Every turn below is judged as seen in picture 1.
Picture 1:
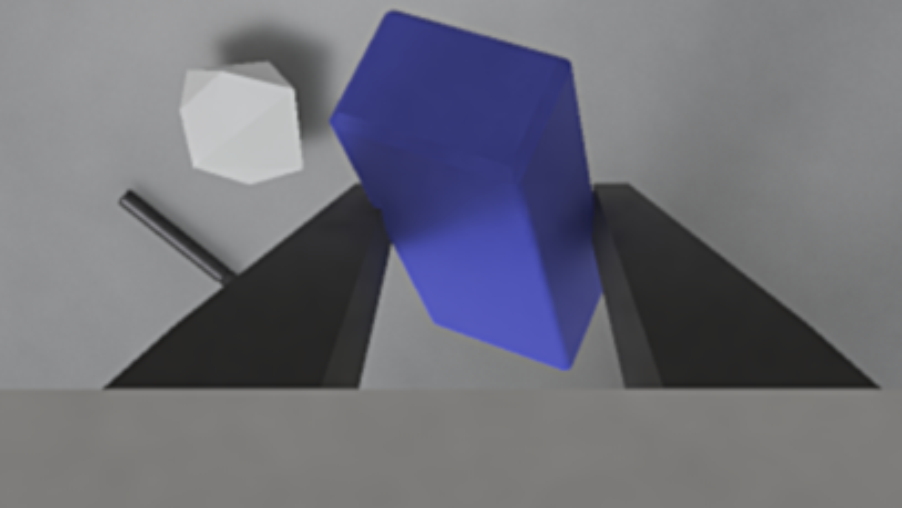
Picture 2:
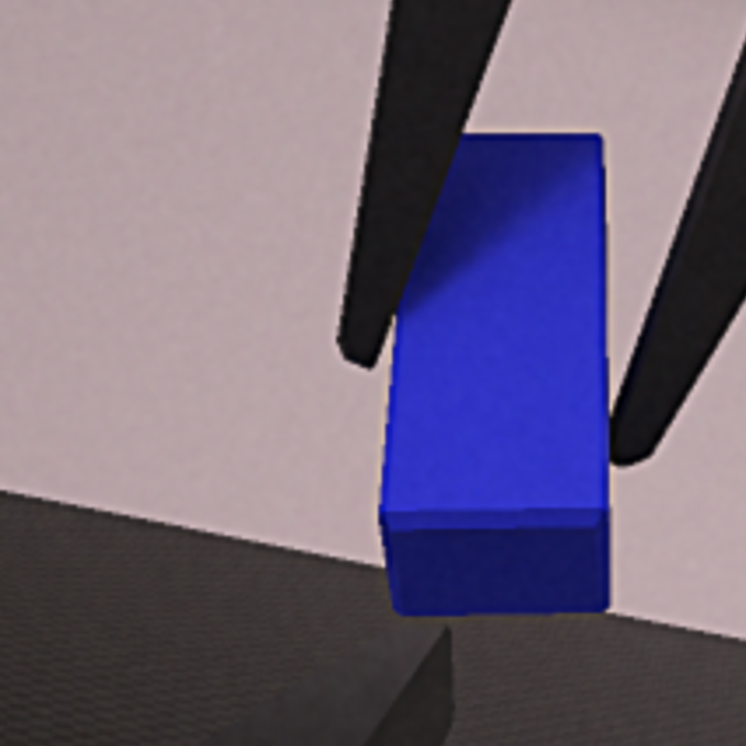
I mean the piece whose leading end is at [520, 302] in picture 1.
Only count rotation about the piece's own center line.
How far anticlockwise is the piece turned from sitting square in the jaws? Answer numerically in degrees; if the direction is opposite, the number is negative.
-23
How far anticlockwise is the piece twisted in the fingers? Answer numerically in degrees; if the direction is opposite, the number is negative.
-23
